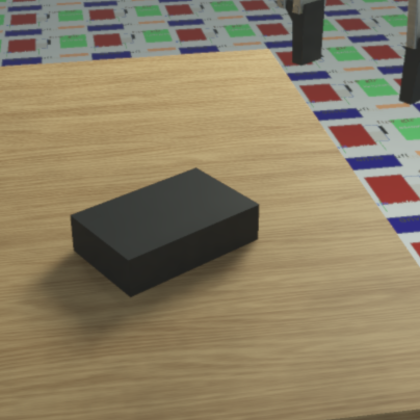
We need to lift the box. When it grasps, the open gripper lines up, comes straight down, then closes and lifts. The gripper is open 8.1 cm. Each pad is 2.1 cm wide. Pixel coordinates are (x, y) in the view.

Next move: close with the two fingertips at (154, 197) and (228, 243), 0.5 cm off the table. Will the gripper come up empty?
Yes.
